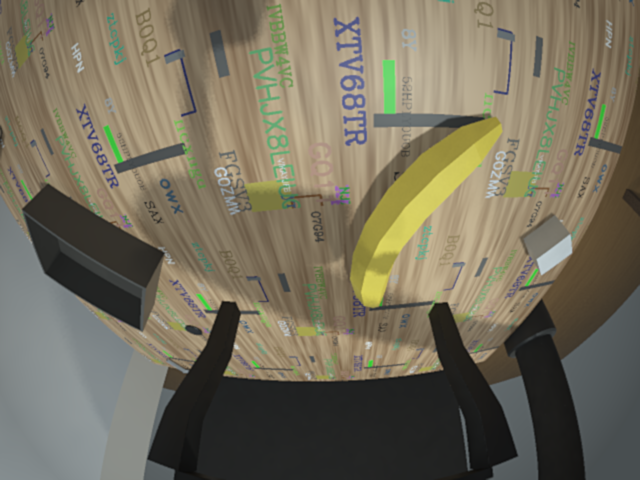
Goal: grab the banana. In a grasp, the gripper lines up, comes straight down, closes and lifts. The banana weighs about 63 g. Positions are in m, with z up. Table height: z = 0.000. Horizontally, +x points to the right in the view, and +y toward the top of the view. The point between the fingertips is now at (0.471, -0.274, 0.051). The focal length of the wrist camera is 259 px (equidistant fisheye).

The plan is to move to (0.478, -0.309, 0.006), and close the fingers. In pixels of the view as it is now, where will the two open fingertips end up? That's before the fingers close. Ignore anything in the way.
(271, 283) and (410, 283)

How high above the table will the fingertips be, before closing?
0.006 m

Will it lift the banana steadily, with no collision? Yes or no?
Yes
